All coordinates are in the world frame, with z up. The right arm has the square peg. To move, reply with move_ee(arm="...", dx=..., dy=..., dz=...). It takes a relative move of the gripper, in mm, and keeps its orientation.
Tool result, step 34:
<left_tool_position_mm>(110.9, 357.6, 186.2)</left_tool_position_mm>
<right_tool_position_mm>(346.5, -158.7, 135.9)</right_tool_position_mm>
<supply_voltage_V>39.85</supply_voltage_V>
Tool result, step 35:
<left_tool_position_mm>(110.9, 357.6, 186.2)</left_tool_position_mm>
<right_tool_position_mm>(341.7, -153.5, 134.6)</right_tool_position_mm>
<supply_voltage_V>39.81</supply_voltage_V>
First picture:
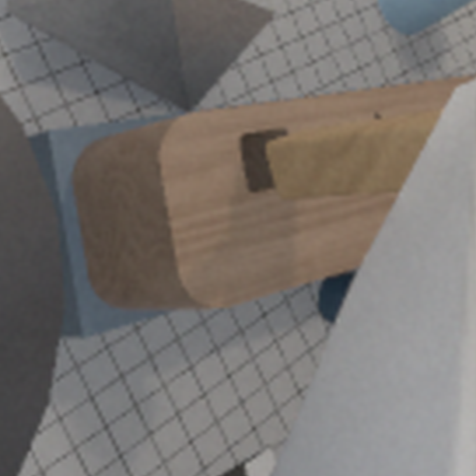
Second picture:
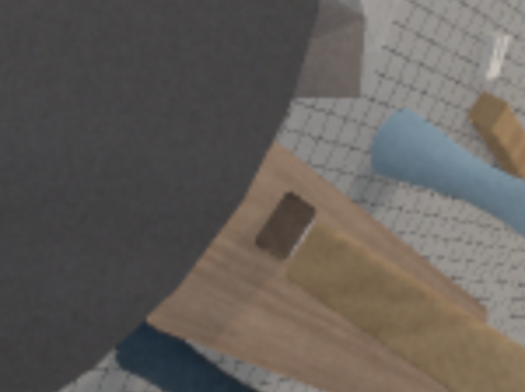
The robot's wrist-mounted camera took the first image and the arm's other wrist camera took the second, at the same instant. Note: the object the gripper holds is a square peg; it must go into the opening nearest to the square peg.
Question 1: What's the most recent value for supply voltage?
39.81 V
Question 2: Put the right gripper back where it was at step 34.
move_ee(arm="right", dx=4.8, dy=-5.2, dz=1.3)
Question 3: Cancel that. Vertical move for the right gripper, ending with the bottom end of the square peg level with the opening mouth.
move_ee(arm="right", dx=0.0, dy=0.0, dz=-10.7)
